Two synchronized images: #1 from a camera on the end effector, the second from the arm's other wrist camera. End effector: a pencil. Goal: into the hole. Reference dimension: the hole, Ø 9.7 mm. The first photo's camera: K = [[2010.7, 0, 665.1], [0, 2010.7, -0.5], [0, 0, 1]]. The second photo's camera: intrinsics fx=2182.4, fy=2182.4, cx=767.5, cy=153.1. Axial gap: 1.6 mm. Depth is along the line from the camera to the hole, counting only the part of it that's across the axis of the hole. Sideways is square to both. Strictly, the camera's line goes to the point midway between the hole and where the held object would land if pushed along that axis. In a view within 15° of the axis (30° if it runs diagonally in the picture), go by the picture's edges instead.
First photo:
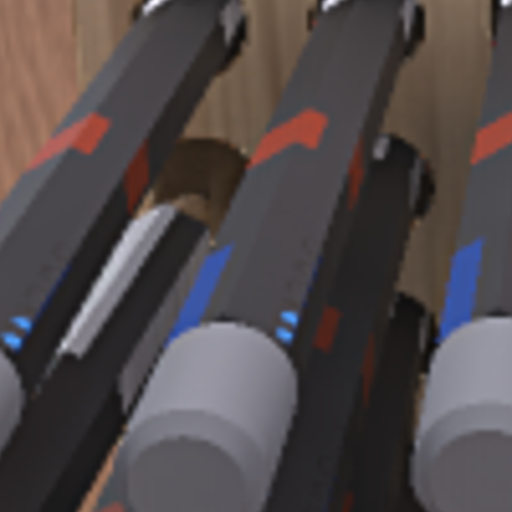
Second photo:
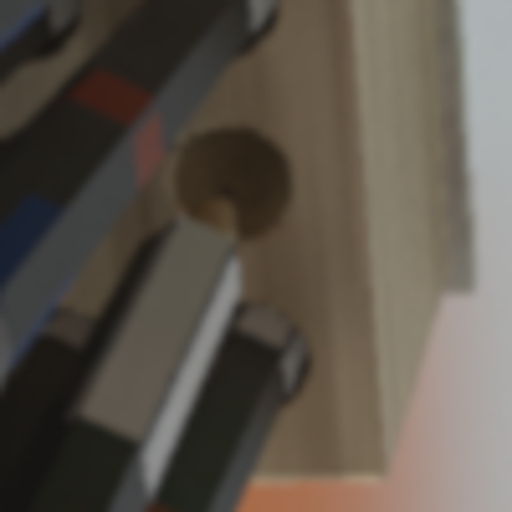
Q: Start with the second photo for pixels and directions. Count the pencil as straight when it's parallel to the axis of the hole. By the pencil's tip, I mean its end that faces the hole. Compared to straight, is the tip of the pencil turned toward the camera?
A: Yes
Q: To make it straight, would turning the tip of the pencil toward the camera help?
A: No
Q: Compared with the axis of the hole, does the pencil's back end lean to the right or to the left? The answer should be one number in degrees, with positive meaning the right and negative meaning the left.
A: 2
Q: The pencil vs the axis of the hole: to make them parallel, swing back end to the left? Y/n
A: Yes
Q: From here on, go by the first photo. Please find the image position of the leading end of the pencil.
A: [203, 194]
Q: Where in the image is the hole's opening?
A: [204, 189]
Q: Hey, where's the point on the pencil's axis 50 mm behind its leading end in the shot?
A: [41, 450]
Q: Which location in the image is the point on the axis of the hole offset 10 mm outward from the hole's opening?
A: [181, 234]
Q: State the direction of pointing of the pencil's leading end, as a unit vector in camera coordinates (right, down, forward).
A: [-0.01, -0.24, 0.97]
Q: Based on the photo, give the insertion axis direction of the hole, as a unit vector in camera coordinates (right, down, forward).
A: [-0.02, -0.30, 0.95]
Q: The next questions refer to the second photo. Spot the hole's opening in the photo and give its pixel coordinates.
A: [231, 184]
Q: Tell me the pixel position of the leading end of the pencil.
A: [225, 192]
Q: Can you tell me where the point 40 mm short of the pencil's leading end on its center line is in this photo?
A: [100, 447]
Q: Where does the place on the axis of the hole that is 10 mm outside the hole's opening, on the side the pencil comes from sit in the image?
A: [204, 228]
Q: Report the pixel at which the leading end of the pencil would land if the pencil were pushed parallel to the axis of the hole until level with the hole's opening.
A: [229, 185]
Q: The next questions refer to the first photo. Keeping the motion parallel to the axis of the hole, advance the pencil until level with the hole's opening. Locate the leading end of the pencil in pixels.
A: [206, 187]
